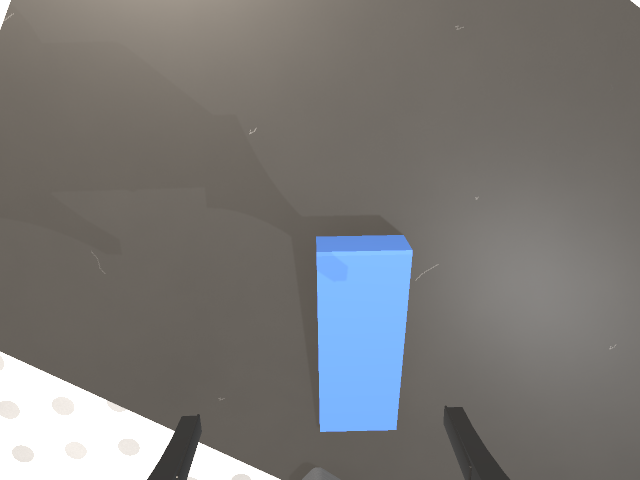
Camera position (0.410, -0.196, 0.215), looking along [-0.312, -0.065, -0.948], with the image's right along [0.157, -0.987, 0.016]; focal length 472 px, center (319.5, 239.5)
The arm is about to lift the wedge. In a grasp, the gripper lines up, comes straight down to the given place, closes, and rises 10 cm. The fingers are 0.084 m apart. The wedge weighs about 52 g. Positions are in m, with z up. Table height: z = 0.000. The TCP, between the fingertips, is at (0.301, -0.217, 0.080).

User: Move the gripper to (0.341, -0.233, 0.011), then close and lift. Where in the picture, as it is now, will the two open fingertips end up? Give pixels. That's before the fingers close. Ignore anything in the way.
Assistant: (275, 254) and (458, 248)

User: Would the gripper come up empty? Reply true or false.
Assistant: false
